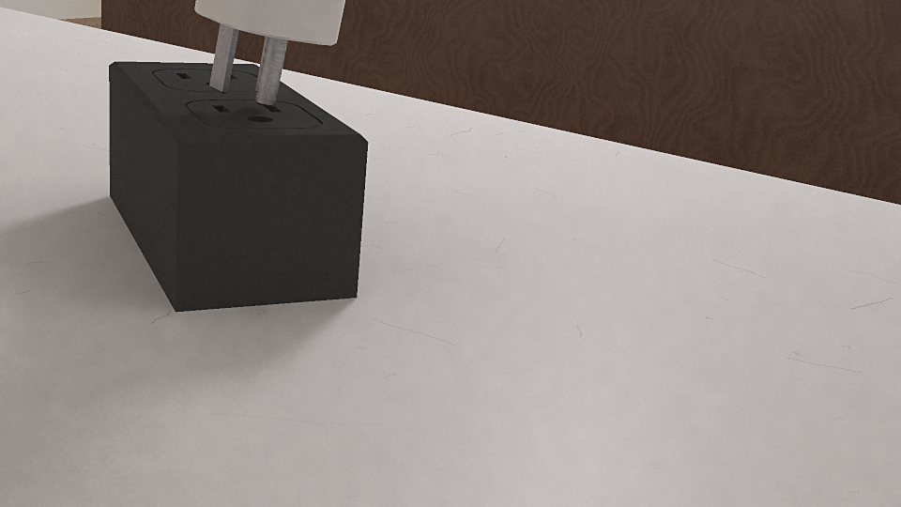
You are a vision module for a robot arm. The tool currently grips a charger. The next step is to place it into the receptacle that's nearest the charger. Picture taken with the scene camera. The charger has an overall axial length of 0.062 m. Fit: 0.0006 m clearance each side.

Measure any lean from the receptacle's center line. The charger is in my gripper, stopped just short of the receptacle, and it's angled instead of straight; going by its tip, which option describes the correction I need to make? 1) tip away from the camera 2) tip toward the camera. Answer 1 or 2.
1
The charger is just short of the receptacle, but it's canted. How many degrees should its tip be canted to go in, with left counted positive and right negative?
-8°
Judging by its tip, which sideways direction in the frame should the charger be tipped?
Right
